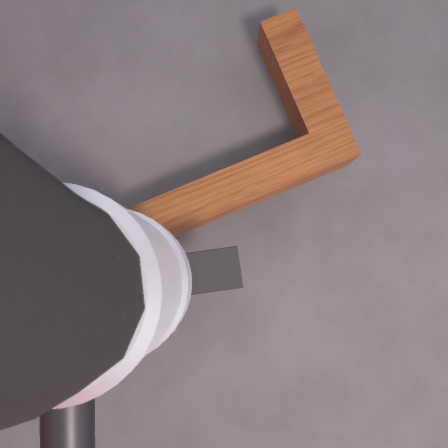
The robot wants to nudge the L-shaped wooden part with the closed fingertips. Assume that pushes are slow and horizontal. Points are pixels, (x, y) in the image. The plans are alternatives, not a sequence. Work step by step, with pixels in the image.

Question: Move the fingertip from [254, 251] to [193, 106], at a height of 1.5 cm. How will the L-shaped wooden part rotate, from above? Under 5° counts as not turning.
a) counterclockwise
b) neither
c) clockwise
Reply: Center of mass: [251, 155]
Looking along the push, its line passes 1.9 cm left of the center of mass.
Pushing on the left turns it clockwise.
Answer: c

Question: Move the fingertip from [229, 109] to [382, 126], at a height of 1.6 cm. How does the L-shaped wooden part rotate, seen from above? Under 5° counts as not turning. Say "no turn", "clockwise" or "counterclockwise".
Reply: Center of mass: [251, 155]
Looking along the push, its line passes 2.4 cm left of the center of mass.
Pushing on the left turns it clockwise.
Answer: clockwise
